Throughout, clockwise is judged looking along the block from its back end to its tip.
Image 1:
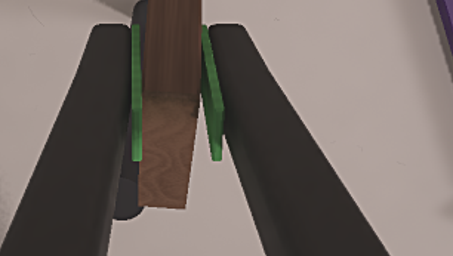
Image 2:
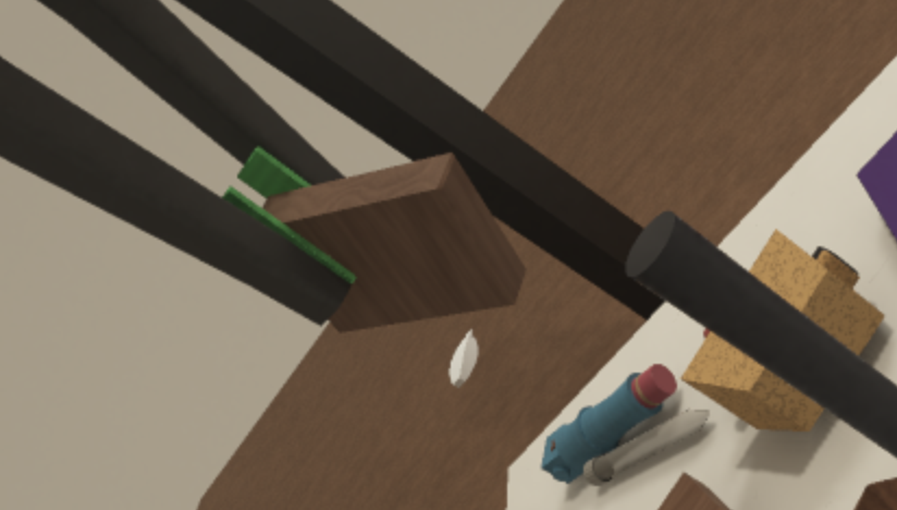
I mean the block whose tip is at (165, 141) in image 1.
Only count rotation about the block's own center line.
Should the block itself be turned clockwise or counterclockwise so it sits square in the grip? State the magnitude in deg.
Counterclockwise, 5°
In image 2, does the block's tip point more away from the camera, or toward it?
Toward
